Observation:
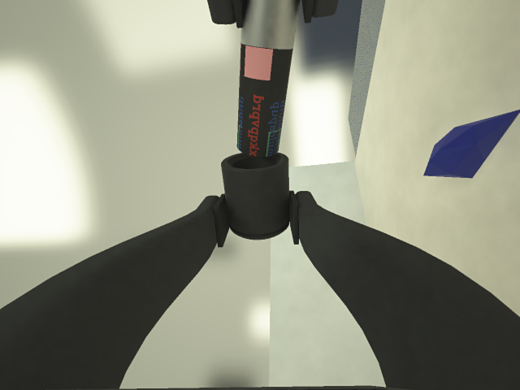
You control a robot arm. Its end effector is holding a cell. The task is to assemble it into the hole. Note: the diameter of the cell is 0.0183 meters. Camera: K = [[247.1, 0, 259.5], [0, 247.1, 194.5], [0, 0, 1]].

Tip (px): (257,147)
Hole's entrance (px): (254,159)
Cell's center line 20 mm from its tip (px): (262,101)
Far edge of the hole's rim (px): (254,153)
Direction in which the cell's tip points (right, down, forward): [-0.09, 0.80, 0.59]
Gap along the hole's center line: 3.2 mm
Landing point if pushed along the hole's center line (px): (258,155)

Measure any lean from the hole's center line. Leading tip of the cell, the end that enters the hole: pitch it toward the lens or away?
Toward the lens

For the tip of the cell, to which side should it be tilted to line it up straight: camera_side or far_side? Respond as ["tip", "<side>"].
["tip", "camera_side"]

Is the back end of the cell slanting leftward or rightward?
It slants rightward.

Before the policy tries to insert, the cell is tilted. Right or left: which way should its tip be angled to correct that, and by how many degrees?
Right, 8 degrees

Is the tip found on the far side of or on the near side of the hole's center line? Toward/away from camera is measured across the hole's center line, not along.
Far side

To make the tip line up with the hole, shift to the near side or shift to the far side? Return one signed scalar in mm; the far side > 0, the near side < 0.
-6.6

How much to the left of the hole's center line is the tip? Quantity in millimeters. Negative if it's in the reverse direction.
-1.7

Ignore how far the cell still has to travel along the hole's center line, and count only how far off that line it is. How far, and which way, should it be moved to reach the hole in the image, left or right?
1.7 mm left
